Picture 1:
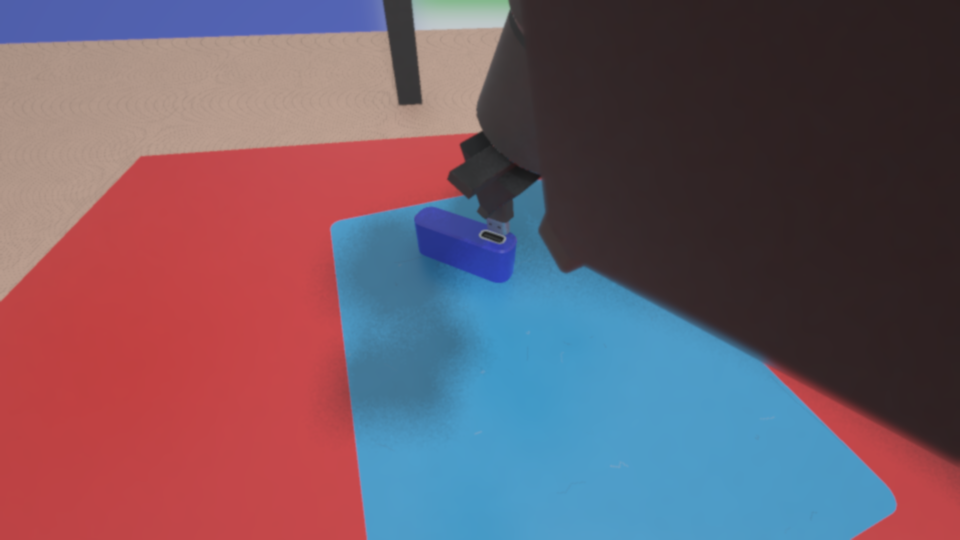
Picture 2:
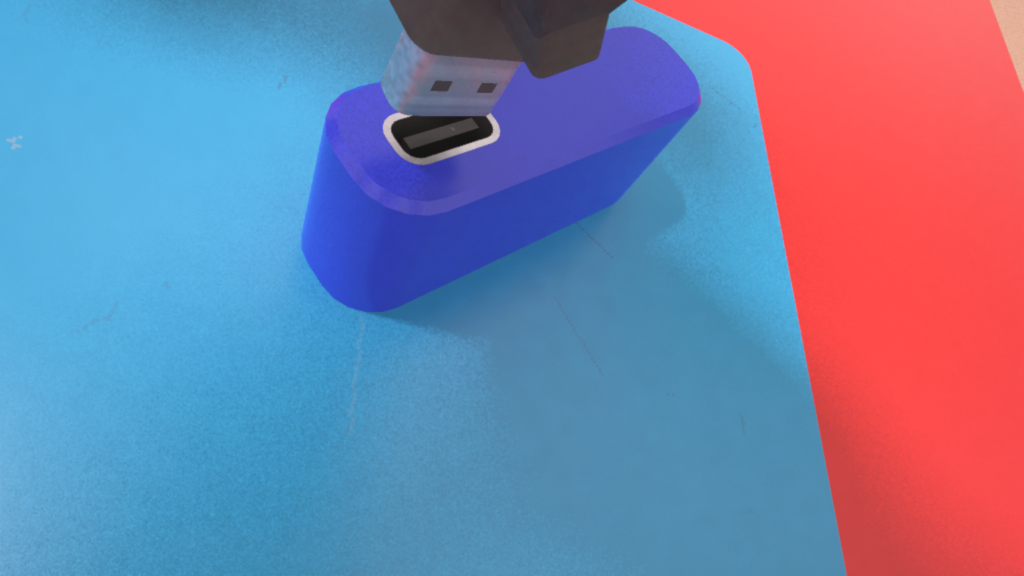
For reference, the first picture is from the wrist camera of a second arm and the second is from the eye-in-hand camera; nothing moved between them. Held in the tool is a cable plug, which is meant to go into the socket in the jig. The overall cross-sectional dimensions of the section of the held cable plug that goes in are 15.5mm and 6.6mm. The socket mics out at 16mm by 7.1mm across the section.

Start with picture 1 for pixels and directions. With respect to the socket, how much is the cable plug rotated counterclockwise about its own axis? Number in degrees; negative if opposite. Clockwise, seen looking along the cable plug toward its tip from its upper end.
-11
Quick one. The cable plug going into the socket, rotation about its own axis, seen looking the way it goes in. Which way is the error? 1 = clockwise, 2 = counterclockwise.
1
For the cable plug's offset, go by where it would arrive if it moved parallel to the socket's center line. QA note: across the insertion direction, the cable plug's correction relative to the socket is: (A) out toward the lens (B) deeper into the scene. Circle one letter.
B
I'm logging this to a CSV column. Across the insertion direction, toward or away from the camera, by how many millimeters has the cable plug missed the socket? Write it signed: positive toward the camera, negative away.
1.4
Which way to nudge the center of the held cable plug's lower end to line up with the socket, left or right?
Left
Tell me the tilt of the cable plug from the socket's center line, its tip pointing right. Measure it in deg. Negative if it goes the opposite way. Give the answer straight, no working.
7
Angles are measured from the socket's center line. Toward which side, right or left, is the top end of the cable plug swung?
left
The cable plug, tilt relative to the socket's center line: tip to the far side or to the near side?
Near side
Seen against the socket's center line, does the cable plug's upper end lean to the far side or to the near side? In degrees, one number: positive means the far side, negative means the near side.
3
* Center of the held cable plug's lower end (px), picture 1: (498, 229)
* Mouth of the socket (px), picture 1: (492, 236)
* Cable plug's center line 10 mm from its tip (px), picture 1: (497, 217)
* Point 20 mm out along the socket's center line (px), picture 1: (493, 212)
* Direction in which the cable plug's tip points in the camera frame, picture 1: [0.11, 0.73, 0.68]
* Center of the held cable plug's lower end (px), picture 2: (437, 98)
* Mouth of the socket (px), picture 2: (444, 129)
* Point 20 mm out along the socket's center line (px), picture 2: (493, 15)
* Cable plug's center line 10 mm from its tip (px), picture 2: (470, 37)
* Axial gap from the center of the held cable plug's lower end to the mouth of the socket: 7.6 mm
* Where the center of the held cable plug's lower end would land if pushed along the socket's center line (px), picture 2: (422, 136)
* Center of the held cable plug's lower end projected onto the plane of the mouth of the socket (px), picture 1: (497, 238)
